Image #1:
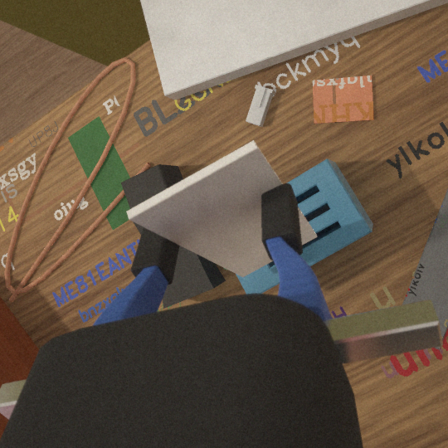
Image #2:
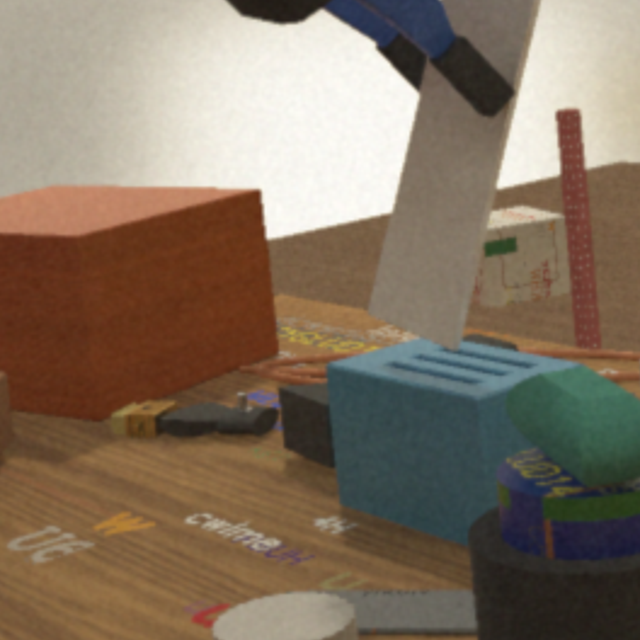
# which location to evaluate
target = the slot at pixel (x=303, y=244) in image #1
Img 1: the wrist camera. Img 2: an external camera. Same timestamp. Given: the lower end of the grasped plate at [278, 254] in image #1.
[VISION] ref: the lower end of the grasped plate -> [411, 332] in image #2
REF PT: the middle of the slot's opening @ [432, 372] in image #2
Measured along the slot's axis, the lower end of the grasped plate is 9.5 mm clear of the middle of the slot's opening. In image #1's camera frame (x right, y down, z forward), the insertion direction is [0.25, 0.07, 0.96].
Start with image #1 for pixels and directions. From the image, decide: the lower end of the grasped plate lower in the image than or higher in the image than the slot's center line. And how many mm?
lower, 3.4 mm
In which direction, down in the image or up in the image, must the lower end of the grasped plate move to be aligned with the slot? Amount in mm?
up, 3.4 mm
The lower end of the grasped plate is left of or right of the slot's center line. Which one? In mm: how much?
left, 9.3 mm
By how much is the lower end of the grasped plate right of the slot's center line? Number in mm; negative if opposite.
-9.3
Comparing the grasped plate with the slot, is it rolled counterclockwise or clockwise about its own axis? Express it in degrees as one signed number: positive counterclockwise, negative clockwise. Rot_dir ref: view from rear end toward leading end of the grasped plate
0
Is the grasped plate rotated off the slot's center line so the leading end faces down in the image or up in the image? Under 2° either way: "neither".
down
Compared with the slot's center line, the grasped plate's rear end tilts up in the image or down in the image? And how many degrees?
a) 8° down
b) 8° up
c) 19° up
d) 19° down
c
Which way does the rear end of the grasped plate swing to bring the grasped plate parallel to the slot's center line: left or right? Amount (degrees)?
right, 1°
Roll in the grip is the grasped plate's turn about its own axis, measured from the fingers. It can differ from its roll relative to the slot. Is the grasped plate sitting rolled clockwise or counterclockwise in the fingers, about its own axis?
counterclockwise
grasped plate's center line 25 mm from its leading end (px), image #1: [264, 242]
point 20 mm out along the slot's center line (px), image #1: [295, 251]
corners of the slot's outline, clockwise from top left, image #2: [384, 364], [393, 361], [483, 381], [474, 383]
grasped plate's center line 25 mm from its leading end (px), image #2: [432, 243]
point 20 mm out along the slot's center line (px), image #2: [425, 299]
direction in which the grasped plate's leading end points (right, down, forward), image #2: [-0.23, 0.97, 0.03]
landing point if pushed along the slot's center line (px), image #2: [414, 366]
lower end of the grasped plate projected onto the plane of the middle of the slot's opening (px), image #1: [283, 251]
